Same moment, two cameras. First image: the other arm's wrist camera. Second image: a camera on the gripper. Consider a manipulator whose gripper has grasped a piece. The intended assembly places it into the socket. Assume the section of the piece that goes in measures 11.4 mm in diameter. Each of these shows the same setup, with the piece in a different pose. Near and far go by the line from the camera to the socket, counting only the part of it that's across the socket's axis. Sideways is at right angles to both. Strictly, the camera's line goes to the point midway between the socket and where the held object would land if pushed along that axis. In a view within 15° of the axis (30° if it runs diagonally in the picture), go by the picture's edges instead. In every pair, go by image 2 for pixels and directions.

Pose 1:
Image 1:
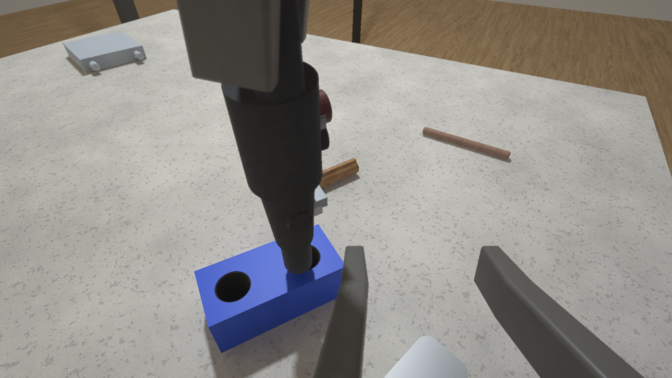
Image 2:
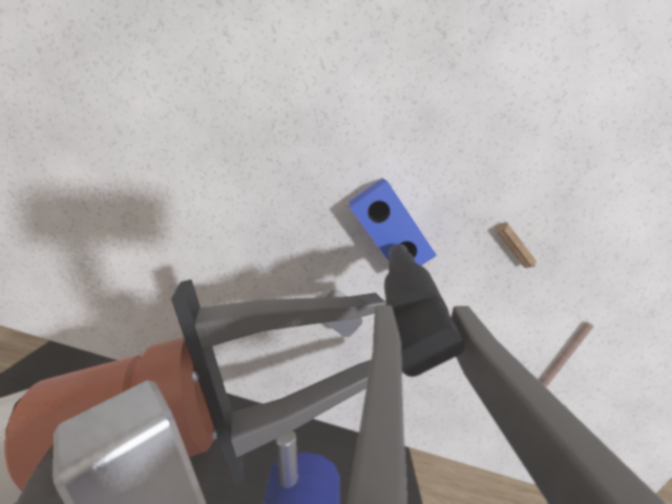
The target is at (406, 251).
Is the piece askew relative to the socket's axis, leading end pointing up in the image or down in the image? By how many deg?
0°

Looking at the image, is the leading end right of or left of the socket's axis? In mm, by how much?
left, 6 mm
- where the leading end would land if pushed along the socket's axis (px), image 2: (396, 250)
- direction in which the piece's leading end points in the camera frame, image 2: [0.09, -0.31, 0.95]

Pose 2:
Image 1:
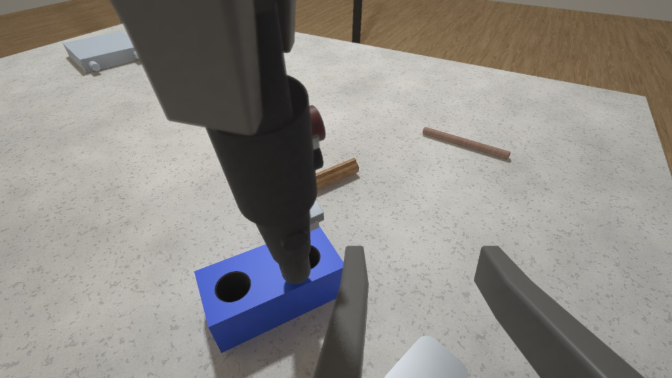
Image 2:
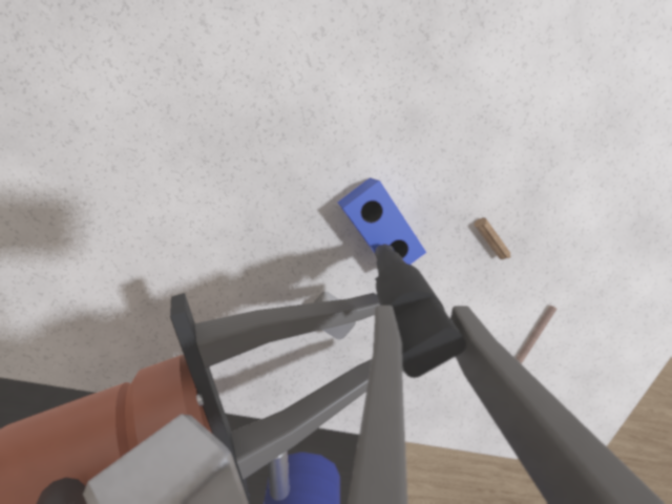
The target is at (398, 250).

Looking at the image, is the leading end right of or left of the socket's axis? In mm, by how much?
left, 11 mm
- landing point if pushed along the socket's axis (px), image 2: (381, 250)
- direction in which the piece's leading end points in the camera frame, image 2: [0.00, -0.31, 0.95]

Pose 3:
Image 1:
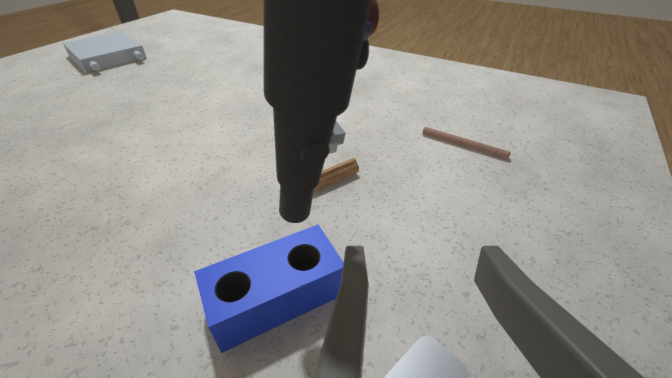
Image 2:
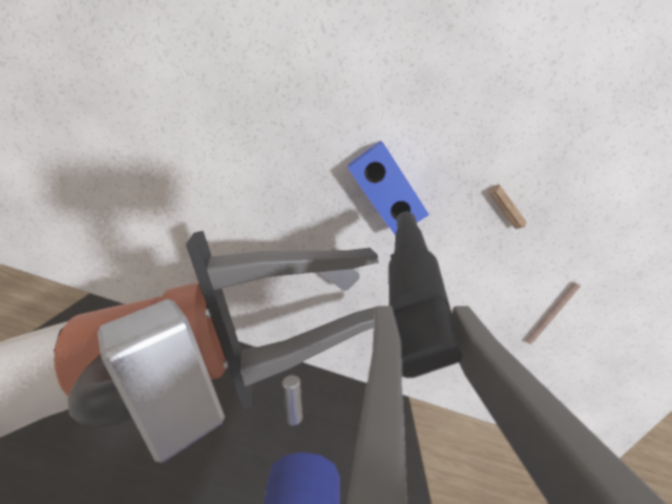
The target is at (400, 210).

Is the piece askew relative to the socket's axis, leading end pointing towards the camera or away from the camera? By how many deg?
towards, 5°
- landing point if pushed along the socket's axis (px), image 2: (399, 208)
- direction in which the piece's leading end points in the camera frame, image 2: [0.12, -0.52, 0.84]

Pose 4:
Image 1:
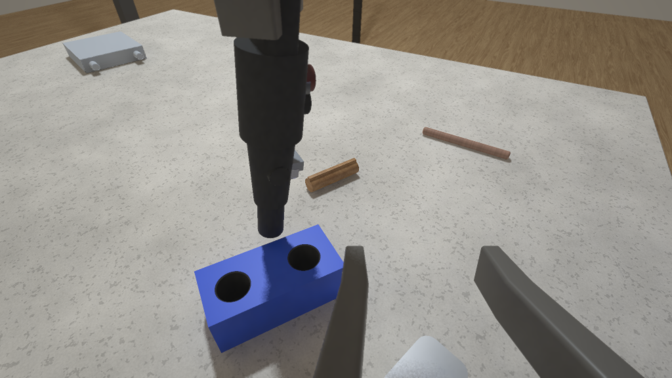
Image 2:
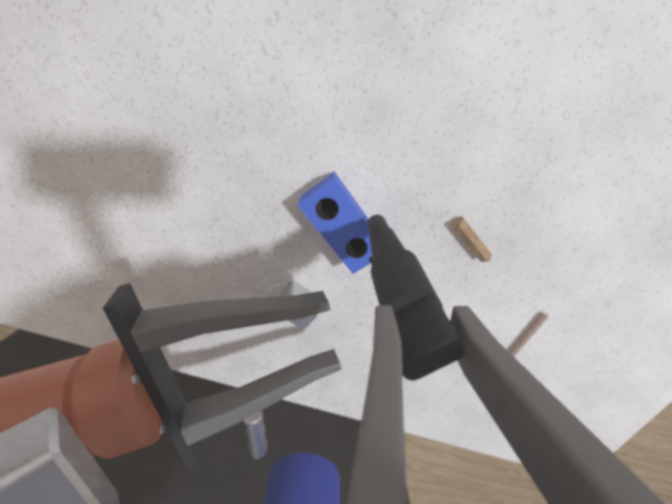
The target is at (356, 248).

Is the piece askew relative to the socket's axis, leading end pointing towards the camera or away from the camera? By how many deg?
towards, 7°

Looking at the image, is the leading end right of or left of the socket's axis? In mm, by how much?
right, 15 mm
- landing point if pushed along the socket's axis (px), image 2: (375, 221)
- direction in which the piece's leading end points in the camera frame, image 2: [-0.06, -0.50, 0.86]

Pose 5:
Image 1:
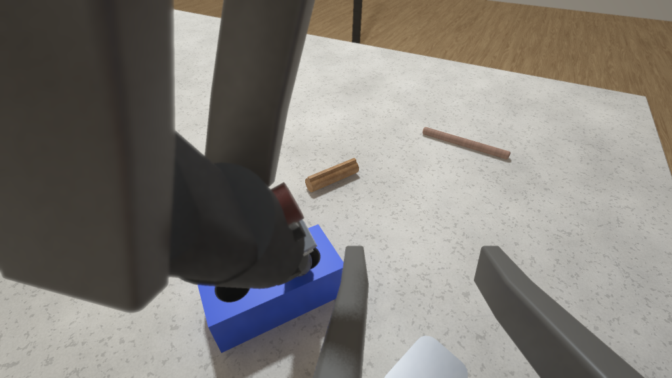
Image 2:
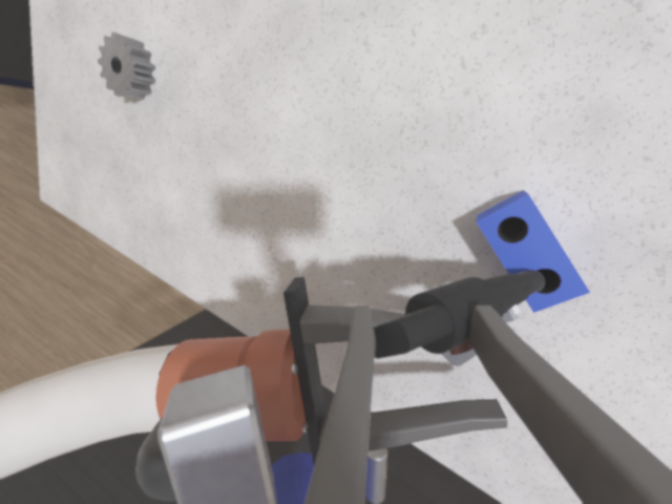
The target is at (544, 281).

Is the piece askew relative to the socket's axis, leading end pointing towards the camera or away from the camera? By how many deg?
away, 18°

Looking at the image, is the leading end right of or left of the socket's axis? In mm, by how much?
left, 5 mm
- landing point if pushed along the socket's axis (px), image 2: (531, 277)
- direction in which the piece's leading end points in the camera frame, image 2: [0.82, -0.14, 0.56]
